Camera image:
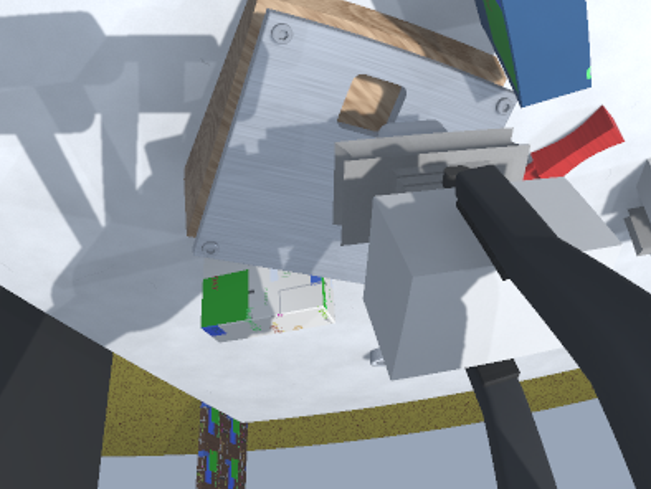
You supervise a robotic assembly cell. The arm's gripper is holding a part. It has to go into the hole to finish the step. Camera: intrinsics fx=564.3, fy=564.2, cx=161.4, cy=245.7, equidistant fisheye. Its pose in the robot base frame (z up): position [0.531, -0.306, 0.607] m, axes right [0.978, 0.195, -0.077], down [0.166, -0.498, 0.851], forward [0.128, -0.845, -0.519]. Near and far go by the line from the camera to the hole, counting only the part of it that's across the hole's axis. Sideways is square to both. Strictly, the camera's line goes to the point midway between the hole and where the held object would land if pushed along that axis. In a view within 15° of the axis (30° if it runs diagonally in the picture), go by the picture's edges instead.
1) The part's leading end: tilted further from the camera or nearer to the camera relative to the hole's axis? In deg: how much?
0 deg
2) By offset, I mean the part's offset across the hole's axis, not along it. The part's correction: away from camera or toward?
Toward the camera.
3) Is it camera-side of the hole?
No.
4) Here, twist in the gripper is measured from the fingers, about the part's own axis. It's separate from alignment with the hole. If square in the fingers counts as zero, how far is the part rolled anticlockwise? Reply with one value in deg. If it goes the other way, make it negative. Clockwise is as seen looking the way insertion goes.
-9
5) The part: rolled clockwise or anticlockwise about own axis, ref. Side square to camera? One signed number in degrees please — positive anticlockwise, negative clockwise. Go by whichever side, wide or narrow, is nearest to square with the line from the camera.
-35
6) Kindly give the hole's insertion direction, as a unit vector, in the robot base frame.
[0.00, -0.35, -0.94]
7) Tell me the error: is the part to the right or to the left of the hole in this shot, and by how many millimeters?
To the right, 1 millimeter
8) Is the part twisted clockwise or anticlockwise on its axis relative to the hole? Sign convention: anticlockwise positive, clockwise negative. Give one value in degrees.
21
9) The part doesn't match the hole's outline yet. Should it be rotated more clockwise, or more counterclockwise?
It should be rotated more clockwise.
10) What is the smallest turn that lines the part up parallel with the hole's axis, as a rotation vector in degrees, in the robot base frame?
[0, 0, 0]
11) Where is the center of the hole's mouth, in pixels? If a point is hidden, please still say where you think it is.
[372, 107]
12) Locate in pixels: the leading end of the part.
[407, 150]
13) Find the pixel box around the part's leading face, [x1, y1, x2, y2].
[375, 119, 440, 181]
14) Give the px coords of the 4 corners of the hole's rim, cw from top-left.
[355, 71], [409, 88], [386, 140], [334, 126]
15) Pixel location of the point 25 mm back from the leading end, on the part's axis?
[439, 197]
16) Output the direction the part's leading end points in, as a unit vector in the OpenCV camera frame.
[0.00, -0.63, 0.78]
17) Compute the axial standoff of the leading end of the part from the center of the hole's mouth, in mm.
28 mm
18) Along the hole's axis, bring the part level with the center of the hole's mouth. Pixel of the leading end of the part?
[378, 109]
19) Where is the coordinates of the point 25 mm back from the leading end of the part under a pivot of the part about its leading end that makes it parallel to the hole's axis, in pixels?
[439, 197]
